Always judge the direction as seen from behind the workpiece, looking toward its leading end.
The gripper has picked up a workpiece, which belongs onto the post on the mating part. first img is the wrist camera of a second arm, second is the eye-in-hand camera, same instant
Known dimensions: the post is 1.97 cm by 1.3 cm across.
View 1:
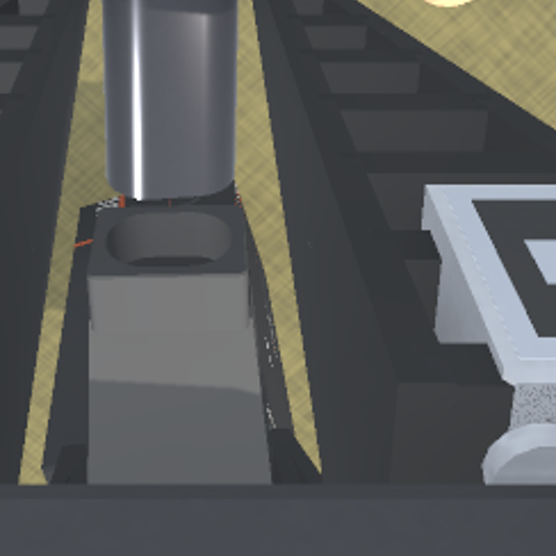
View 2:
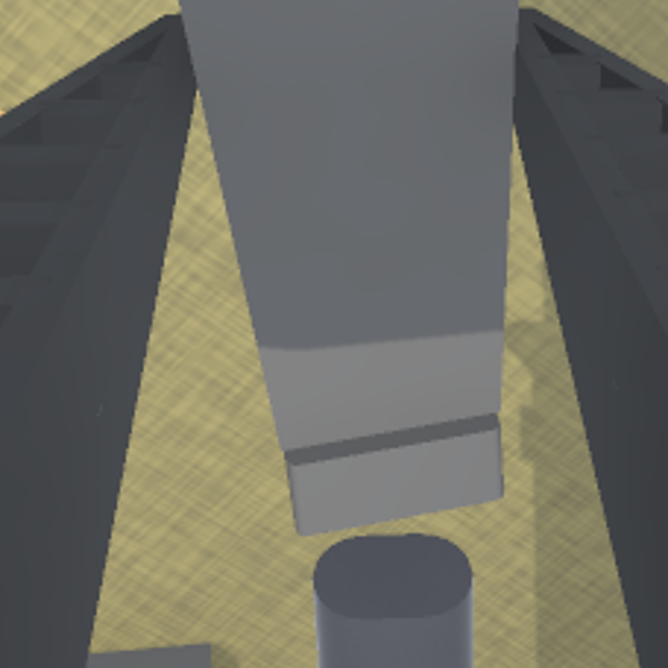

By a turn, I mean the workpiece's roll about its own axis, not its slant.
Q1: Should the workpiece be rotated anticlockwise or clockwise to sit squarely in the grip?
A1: Clockwise

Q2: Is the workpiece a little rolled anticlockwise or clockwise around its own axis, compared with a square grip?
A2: Anticlockwise
